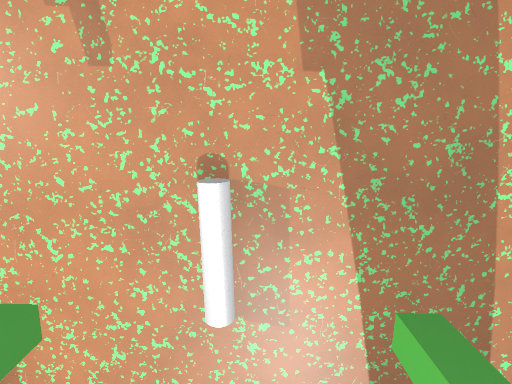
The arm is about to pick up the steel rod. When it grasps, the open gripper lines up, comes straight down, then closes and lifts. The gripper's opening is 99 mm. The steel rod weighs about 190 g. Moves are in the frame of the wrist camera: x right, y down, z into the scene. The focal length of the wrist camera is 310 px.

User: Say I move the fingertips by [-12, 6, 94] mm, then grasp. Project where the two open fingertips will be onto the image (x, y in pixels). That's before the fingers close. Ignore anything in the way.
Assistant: [131, 263] and [300, 267]

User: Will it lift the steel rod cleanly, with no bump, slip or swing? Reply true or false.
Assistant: false

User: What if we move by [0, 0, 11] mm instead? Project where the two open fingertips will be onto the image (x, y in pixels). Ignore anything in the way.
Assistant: [67, 305] and [376, 312]

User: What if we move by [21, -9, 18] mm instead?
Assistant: [139, 272] and [428, 279]

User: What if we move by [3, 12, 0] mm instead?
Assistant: [53, 363] and [402, 371]
